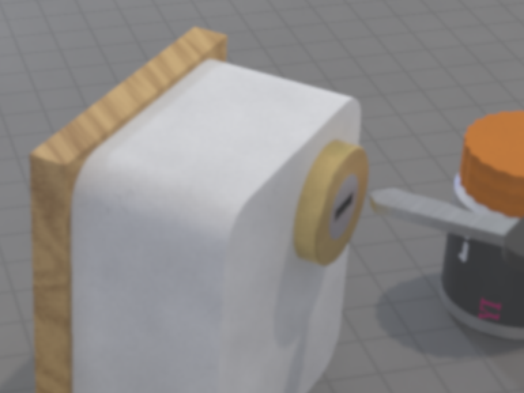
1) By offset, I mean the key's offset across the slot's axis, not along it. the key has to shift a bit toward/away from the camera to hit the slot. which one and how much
toward, 8.3 mm
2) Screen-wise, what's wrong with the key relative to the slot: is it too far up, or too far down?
It's too far up on the screen.
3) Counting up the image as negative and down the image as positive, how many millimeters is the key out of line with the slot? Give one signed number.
-3.9 mm
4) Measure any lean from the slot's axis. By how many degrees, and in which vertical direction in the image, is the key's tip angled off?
2° down
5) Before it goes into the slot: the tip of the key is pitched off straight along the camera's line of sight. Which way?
Away from the lens
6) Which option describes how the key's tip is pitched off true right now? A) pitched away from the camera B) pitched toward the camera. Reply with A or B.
A
